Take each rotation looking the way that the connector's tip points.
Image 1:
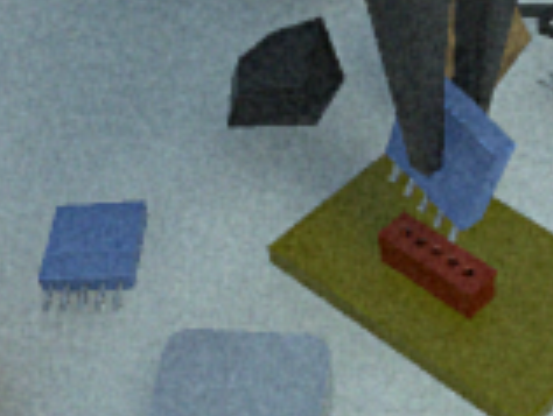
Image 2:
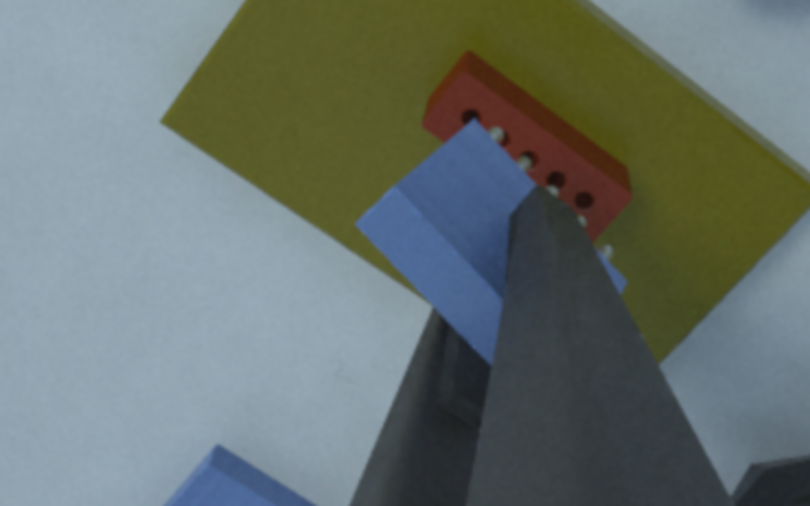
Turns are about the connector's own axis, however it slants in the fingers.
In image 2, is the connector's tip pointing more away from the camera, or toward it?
away

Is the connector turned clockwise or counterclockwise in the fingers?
clockwise
